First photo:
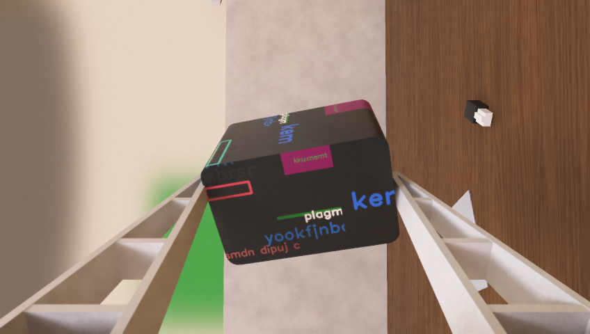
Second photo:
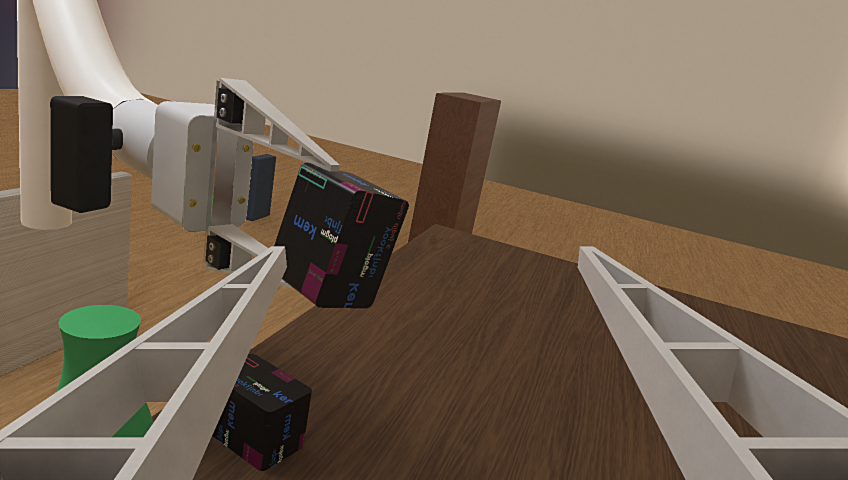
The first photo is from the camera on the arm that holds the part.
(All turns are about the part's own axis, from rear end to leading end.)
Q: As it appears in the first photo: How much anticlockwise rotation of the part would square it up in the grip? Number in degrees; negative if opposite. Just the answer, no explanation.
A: -12
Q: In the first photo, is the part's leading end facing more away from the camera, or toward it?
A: away
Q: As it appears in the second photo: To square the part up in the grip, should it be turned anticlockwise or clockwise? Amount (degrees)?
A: 12 degrees anticlockwise
